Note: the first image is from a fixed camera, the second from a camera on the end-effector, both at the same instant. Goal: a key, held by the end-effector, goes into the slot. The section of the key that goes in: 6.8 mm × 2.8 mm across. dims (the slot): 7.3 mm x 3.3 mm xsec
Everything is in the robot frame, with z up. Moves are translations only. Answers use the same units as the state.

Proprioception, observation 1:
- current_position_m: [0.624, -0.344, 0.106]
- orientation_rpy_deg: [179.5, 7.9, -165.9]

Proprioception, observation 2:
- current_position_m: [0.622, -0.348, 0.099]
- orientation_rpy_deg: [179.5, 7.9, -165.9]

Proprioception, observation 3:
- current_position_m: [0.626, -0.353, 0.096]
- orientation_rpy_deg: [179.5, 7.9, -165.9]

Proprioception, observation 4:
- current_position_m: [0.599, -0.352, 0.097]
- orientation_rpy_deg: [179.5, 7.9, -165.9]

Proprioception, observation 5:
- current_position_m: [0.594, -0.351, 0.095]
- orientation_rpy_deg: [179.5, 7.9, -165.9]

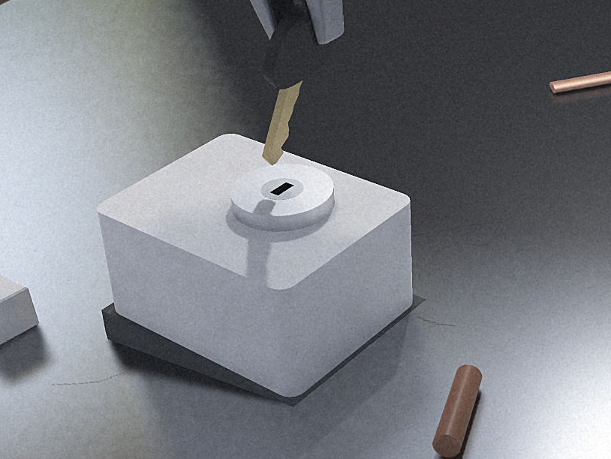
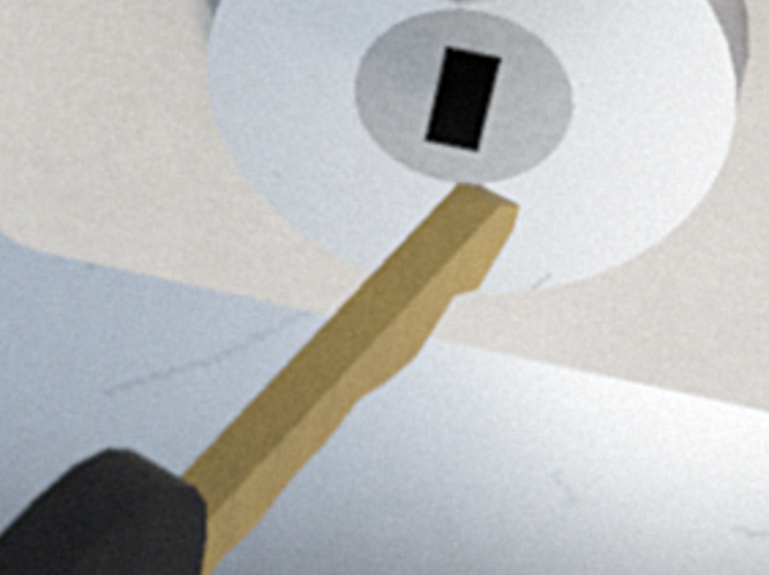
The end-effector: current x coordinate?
0.594 m
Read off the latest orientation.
[179.5, 7.9, -165.9]
